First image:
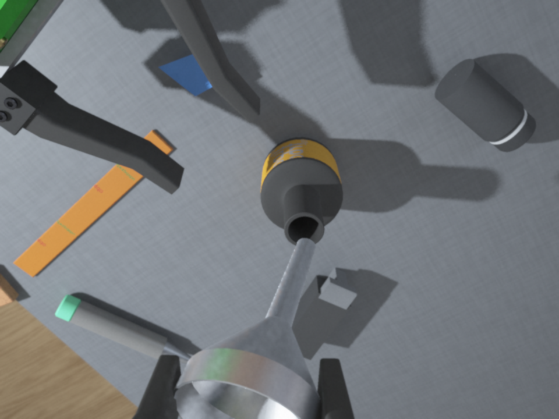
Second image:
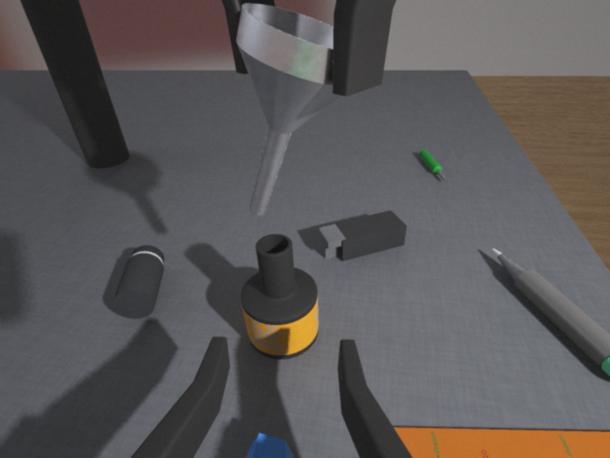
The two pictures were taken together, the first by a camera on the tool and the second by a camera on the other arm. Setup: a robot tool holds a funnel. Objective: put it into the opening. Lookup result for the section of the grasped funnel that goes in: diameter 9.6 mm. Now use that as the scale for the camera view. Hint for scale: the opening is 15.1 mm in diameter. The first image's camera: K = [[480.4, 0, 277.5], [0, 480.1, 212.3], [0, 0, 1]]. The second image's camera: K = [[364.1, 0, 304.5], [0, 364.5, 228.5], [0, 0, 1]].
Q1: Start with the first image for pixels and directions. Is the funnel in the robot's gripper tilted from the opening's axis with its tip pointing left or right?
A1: Right
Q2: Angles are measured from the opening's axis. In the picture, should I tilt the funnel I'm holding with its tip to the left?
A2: Yes
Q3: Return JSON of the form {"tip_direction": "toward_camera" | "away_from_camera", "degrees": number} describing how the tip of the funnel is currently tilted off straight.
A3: {"tip_direction": "toward_camera", "degrees": 10}
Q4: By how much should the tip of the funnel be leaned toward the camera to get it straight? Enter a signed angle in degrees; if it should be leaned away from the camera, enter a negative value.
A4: -10°
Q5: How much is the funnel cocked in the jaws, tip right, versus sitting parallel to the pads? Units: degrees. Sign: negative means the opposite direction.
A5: +16
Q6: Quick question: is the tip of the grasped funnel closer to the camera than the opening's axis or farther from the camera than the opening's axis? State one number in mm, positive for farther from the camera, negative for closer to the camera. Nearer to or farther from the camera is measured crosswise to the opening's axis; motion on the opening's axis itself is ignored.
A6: -8
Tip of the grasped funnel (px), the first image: (306, 245)
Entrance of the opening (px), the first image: (304, 230)
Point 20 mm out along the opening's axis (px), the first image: (306, 254)
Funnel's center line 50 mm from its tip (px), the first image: (269, 346)
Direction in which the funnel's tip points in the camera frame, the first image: [0.29, -0.62, 0.73]
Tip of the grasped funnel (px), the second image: (257, 209)
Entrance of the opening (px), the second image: (273, 244)
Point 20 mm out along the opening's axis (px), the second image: (270, 210)
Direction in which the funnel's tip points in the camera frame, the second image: [-0.30, 0.75, 0.59]
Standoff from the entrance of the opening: 24 mm
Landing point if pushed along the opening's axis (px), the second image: (262, 251)
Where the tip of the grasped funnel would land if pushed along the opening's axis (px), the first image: (304, 216)
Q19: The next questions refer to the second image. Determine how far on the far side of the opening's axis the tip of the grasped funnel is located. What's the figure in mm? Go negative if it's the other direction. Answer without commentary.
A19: -5
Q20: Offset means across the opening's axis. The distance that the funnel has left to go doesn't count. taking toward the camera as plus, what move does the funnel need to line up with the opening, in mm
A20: -5 mm
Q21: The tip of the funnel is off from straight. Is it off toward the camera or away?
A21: away
